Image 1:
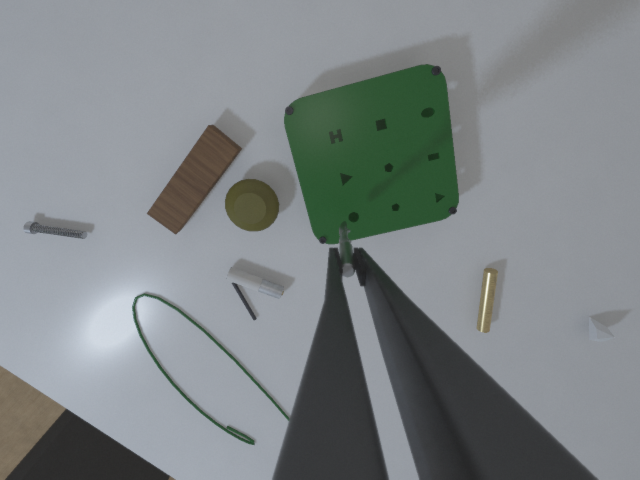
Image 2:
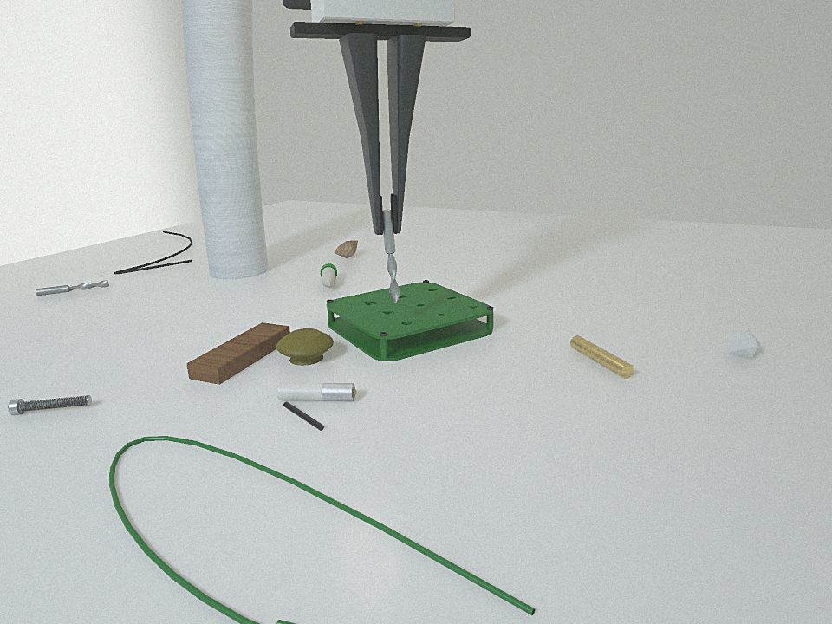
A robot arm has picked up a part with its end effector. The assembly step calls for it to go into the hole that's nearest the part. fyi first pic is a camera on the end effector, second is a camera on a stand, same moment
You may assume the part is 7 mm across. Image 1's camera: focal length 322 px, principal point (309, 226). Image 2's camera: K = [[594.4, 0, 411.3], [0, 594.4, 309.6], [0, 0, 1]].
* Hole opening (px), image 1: (353, 217)
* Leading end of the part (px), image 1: (344, 226)
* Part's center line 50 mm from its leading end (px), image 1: (346, 259)
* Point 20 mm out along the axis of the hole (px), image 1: (357, 226)
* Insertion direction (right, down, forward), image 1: [0.02, -0.32, 0.95]
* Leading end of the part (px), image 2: (395, 301)
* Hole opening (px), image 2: (406, 323)
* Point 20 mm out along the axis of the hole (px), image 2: (405, 295)
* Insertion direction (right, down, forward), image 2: [0.03, 0.95, 0.32]
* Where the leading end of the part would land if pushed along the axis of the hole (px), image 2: (396, 324)
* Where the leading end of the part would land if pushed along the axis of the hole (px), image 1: (342, 218)
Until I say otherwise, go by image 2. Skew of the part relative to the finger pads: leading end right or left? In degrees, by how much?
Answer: Right, 5 degrees
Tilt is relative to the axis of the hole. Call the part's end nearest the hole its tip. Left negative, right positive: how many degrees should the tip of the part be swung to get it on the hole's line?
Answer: -3°
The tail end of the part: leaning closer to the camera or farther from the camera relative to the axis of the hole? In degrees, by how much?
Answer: Closer, 1 degree
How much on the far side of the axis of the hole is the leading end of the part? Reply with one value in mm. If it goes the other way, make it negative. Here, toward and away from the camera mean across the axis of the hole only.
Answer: -3
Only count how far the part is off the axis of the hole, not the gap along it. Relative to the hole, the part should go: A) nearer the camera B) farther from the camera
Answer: B
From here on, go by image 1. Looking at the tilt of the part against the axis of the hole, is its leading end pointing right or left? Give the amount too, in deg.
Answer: Right, 3 degrees
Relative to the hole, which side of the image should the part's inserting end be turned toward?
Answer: Left
